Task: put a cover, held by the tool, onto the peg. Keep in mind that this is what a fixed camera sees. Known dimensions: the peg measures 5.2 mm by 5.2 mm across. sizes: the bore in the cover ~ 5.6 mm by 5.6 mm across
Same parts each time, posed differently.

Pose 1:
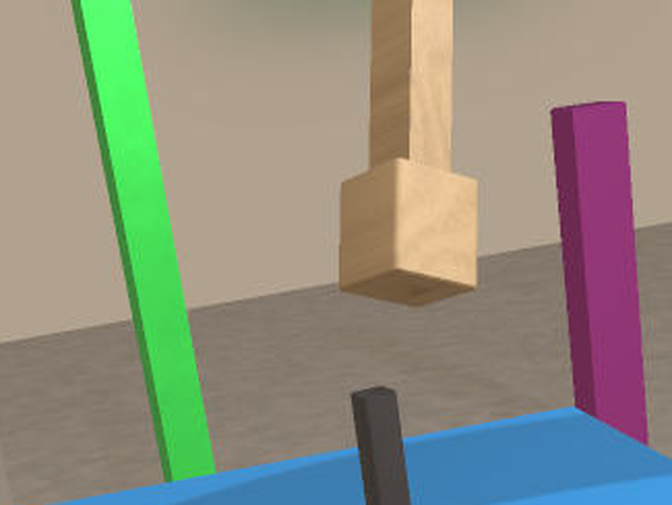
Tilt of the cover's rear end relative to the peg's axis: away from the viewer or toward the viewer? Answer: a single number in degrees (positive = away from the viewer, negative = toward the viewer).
24.3

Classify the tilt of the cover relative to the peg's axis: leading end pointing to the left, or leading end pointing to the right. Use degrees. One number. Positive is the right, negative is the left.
-8.3

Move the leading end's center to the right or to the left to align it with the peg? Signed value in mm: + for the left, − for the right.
7

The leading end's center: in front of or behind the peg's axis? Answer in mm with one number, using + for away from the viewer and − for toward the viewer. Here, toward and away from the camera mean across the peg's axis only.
-2

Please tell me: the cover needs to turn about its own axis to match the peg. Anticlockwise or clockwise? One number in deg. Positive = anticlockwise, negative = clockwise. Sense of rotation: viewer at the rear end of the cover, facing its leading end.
-10.2
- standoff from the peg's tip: 14 mm

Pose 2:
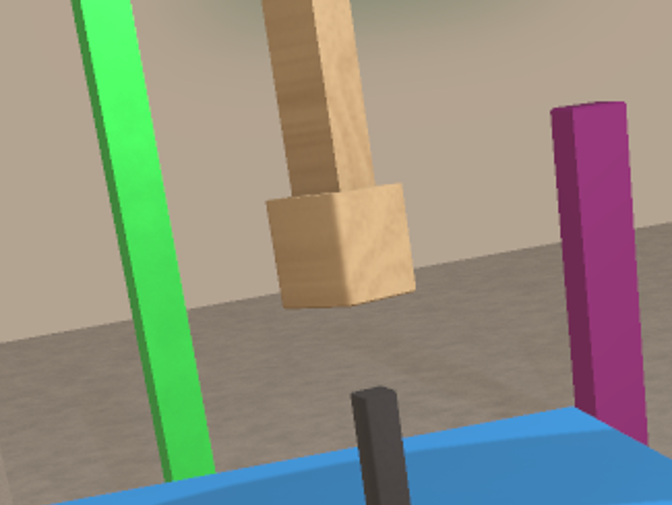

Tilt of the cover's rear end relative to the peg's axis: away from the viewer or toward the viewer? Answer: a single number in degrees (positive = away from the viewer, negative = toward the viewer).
4.0

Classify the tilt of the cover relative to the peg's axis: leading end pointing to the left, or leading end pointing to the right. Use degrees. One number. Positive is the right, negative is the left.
0.6

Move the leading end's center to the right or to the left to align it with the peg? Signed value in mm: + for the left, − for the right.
-1

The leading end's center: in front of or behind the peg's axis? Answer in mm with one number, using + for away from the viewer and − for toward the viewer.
5

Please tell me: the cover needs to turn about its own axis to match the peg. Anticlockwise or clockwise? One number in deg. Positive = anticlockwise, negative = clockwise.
-20.4
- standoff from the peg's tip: 12 mm

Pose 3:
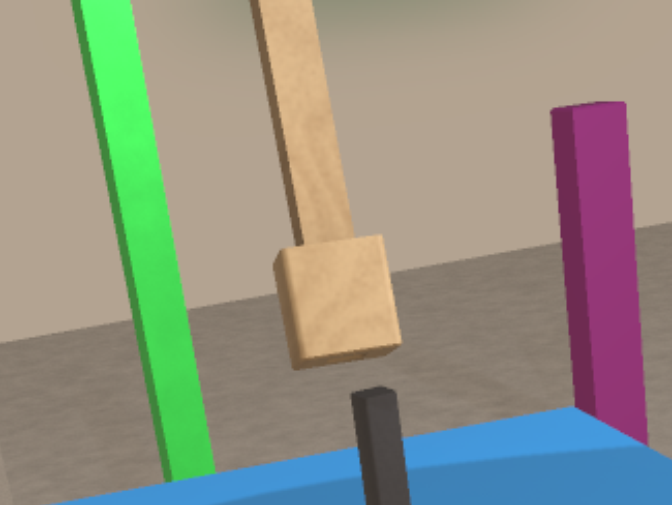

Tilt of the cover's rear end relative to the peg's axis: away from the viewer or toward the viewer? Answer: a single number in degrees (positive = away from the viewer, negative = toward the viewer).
16.3

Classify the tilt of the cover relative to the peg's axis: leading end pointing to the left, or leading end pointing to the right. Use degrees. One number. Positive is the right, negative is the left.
2.6

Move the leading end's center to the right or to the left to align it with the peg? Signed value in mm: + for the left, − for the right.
-3

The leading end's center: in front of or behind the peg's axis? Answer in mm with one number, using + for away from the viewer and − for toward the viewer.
-1

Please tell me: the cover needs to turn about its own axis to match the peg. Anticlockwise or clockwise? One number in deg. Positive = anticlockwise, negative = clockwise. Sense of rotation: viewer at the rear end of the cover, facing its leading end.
15.0
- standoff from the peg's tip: 6 mm

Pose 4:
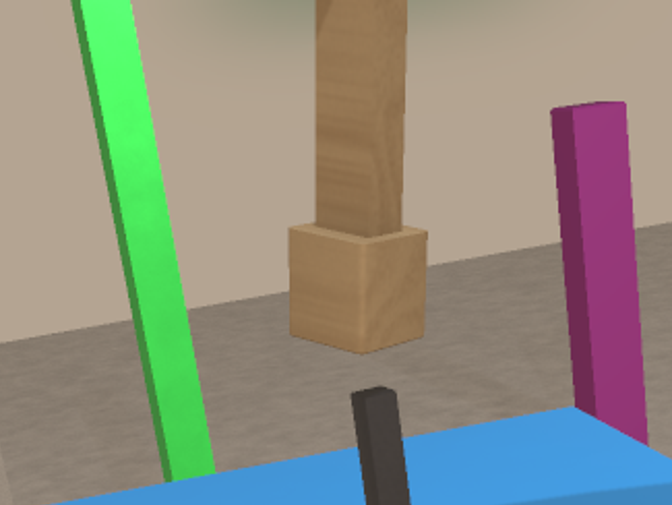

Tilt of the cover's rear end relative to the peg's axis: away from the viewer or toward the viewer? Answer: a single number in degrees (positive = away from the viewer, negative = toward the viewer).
-4.8

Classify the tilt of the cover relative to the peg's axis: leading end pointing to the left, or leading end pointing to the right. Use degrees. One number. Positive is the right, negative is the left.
-8.5

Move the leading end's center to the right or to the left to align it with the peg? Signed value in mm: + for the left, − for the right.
-1

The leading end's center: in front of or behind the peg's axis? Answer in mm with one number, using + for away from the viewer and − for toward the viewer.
3

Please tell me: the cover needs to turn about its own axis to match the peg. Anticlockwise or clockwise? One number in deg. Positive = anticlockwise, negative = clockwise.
-22.6
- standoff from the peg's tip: 8 mm

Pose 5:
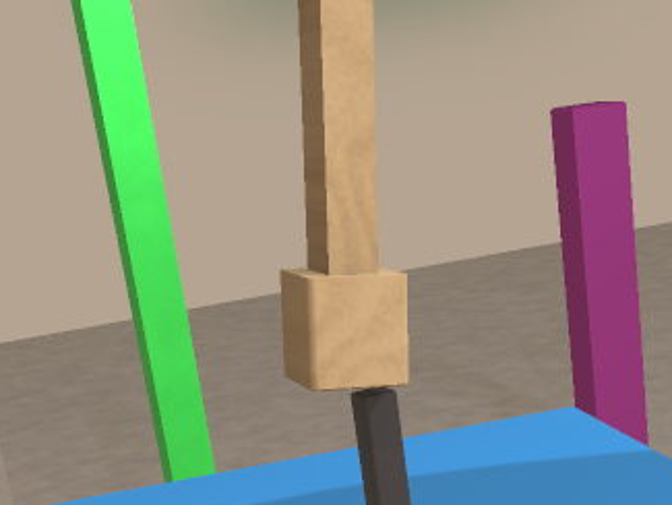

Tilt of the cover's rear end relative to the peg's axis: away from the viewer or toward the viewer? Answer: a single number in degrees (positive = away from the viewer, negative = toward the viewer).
3.0

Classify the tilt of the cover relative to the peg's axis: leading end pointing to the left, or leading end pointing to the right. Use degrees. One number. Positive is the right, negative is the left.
-6.5

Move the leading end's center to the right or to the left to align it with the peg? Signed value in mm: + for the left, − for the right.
-4

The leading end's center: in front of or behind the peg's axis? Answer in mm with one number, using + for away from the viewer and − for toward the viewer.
-2

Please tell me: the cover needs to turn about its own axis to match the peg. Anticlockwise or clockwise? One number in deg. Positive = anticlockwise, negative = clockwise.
6.5
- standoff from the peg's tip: 3 mm

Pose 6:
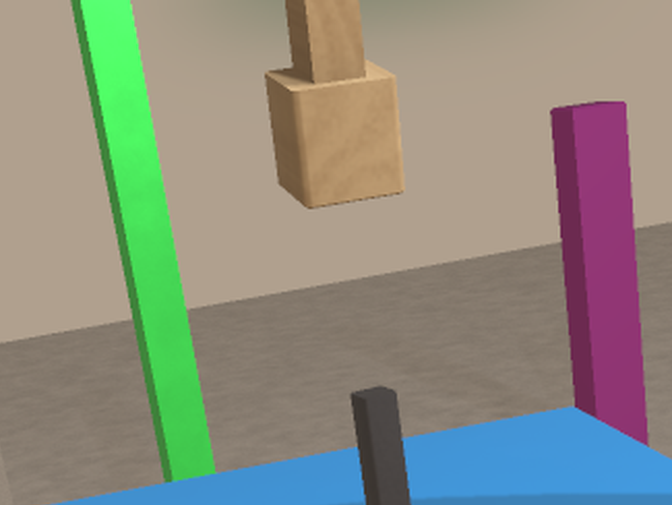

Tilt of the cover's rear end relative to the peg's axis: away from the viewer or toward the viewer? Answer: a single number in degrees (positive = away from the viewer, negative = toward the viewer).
-10.1

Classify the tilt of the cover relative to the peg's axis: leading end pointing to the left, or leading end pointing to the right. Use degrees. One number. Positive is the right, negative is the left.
-1.9

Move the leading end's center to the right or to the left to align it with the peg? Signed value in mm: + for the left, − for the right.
-1

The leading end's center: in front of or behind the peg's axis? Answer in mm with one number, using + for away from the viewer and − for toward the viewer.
2

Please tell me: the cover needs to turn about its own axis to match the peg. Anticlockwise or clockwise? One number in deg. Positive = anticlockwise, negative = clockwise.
8.5
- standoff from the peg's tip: 28 mm

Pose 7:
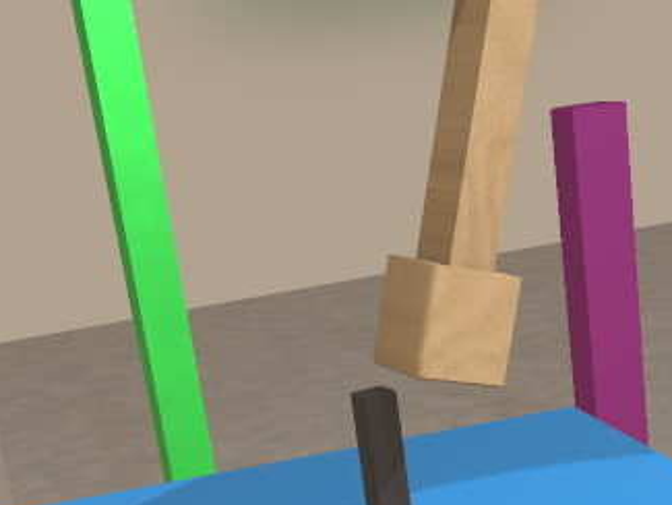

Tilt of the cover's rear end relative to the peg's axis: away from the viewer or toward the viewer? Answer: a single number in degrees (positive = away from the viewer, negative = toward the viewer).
6.1

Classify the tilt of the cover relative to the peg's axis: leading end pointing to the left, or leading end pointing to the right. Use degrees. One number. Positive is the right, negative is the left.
-16.0

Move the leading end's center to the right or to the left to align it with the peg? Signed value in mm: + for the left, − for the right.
9

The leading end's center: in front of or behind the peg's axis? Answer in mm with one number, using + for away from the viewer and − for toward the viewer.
-4

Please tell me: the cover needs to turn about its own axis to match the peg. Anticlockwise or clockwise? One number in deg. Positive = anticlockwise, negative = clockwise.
0.0
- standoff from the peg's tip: 2 mm

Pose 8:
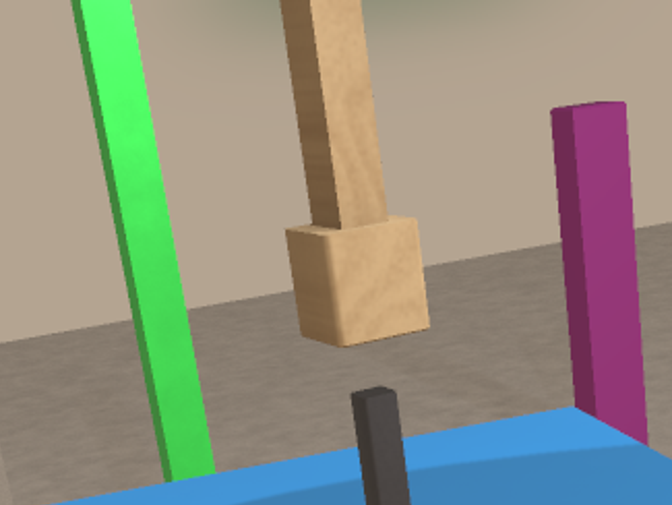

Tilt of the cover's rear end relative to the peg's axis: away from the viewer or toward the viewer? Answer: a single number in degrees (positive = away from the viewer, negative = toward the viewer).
0.0

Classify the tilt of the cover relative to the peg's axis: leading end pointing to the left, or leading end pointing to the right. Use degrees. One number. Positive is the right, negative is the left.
0.0

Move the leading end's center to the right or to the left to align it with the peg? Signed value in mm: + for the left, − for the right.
0

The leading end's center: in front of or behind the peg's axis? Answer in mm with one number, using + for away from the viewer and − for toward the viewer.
0

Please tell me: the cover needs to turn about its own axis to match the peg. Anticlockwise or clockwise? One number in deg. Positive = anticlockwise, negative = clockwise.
0.0
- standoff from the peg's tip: 8 mm
